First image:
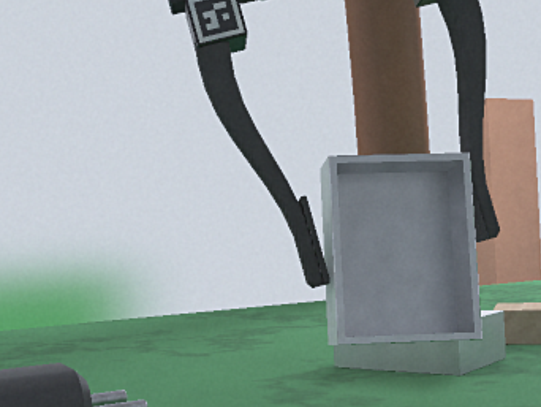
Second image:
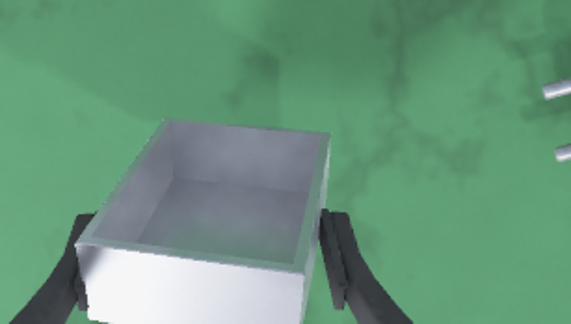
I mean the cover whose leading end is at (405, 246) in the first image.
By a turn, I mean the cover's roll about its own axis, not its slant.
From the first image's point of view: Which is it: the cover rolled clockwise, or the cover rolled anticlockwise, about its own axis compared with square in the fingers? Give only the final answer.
Clockwise

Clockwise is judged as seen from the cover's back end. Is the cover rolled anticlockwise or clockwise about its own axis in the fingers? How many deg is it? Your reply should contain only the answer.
Anticlockwise, 13°

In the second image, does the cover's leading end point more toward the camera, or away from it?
Toward

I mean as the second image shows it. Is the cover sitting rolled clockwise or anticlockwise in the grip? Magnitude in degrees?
Clockwise, 13°
